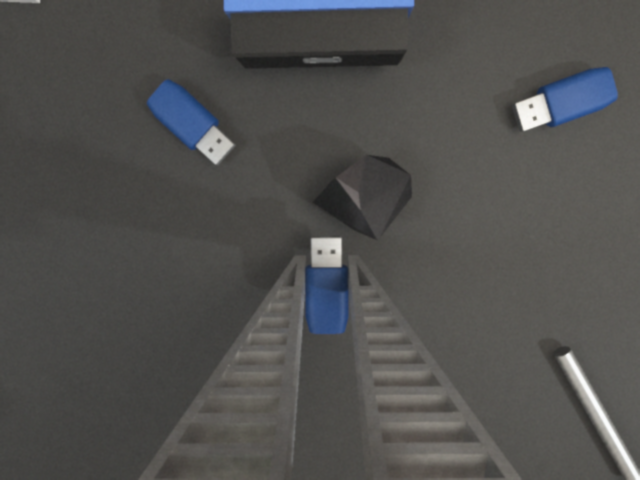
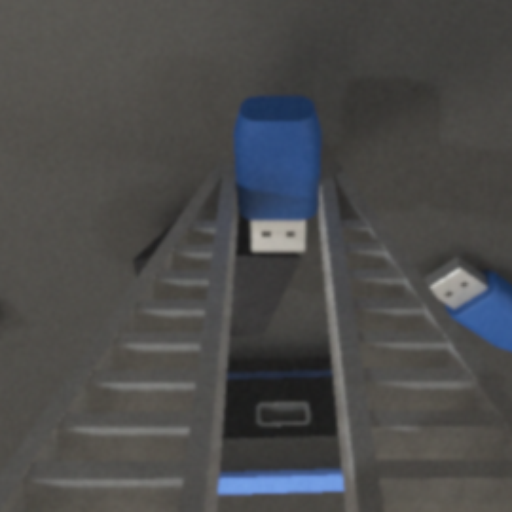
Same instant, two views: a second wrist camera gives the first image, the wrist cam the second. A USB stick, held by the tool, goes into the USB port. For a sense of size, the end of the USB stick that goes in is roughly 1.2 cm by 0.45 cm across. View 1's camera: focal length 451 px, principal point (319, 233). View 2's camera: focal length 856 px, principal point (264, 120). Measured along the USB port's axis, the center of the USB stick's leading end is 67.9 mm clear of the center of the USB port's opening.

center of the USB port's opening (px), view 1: (322, 60)
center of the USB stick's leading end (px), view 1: (326, 236)
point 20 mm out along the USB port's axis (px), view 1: (322, 114)
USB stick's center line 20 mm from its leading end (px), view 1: (326, 285)
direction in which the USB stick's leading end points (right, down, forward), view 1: [-0.01, -0.99, -0.13]
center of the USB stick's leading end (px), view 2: (278, 244)
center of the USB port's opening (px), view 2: (283, 413)
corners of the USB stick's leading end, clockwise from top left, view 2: (252, 237), (304, 236), (305, 251), (251, 251)
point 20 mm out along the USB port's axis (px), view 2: (283, 370)
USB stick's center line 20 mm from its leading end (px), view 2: (277, 178)
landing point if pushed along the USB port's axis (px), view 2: (280, 413)
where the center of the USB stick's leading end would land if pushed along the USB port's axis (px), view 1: (324, 60)
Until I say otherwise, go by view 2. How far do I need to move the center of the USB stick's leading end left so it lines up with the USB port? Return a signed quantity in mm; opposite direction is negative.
-0.9
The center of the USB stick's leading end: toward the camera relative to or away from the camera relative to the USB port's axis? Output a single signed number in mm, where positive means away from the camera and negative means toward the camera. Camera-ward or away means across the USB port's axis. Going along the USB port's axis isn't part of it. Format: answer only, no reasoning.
0.0
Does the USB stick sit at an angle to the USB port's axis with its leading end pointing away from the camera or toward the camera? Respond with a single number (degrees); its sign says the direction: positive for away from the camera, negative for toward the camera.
0
